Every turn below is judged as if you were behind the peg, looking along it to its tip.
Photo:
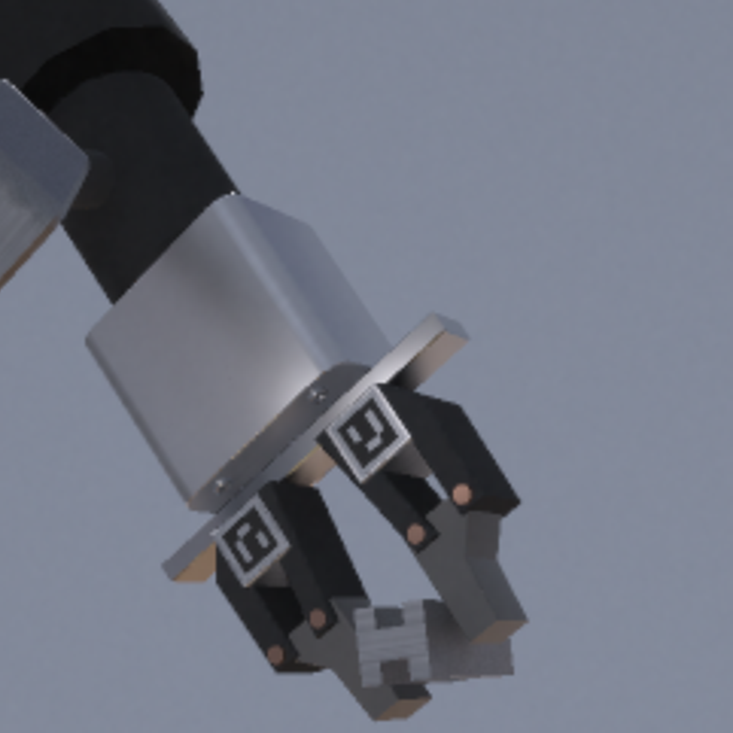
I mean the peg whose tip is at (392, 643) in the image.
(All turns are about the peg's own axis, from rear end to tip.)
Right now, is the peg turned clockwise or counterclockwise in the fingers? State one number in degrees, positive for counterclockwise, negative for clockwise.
29.1
